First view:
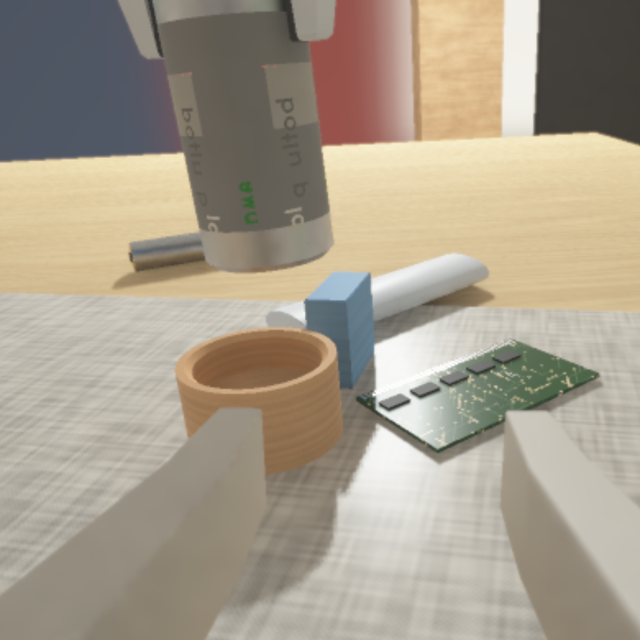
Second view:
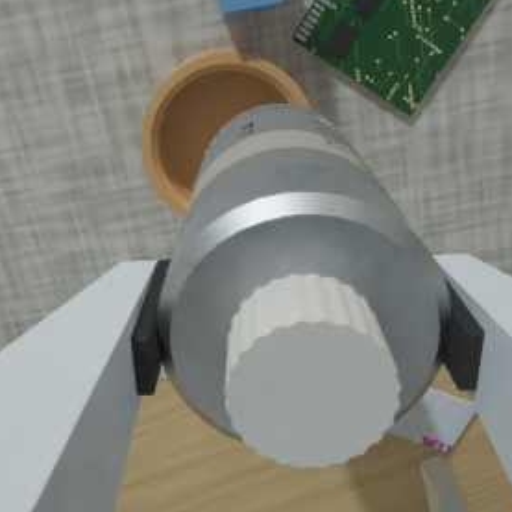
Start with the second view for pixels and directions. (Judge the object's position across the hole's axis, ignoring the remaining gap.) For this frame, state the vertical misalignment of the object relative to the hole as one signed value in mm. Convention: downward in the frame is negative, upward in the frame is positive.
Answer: -2 mm
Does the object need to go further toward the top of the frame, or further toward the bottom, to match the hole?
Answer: Further toward the top
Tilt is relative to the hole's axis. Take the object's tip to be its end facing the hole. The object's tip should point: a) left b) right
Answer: a
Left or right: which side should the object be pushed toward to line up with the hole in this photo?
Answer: left
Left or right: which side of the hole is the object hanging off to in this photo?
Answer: right
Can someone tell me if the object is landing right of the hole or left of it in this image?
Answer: It's landing right of it.
